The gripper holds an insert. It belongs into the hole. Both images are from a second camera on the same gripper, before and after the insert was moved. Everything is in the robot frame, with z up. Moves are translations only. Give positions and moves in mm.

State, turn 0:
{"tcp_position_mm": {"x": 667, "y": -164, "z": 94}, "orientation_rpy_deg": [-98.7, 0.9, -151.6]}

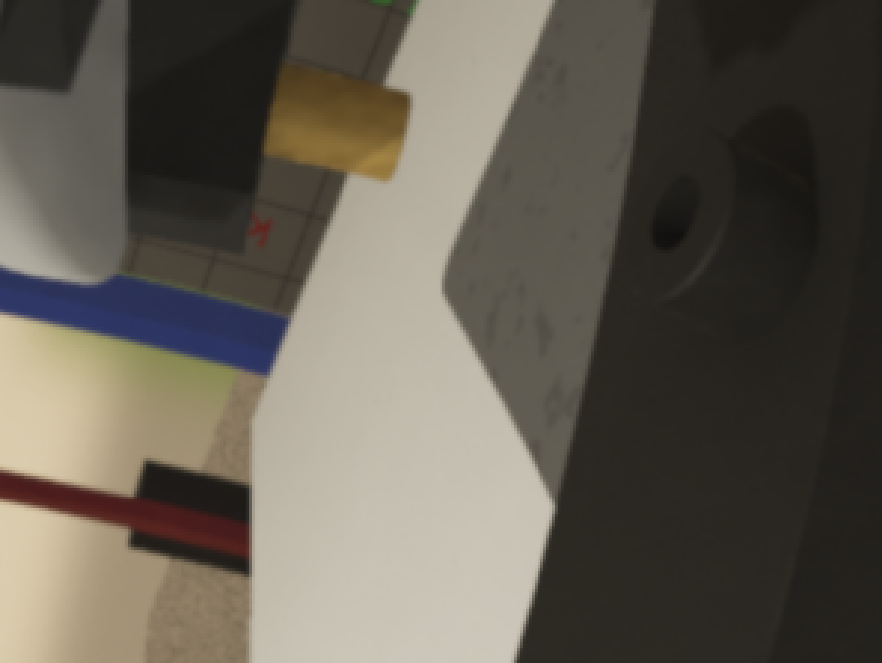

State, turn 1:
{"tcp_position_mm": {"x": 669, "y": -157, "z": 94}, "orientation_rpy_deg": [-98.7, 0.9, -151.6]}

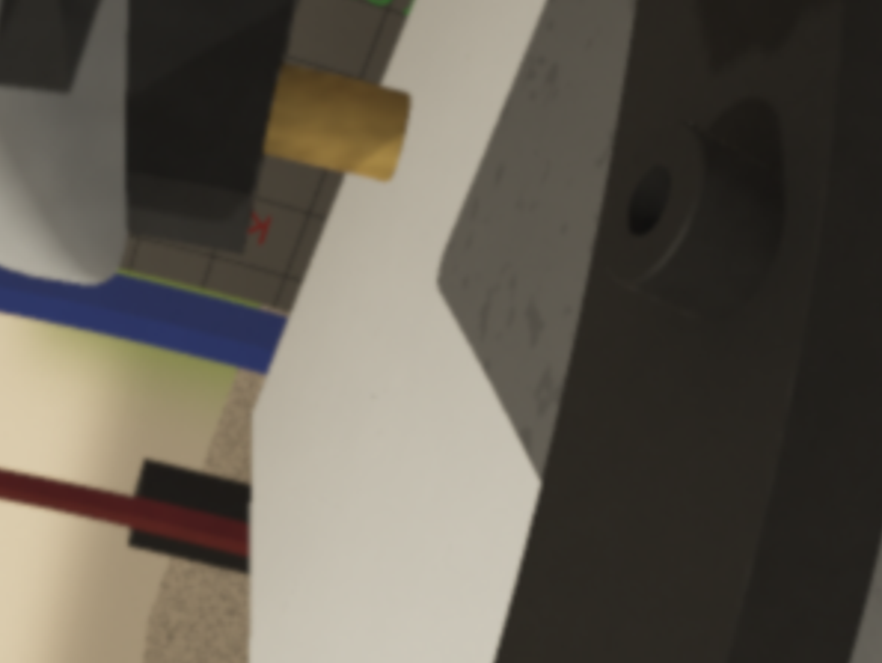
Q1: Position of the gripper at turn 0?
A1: {"x": 667, "y": -164, "z": 94}

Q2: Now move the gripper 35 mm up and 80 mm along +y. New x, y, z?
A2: {"x": 669, "y": -77, "z": 129}
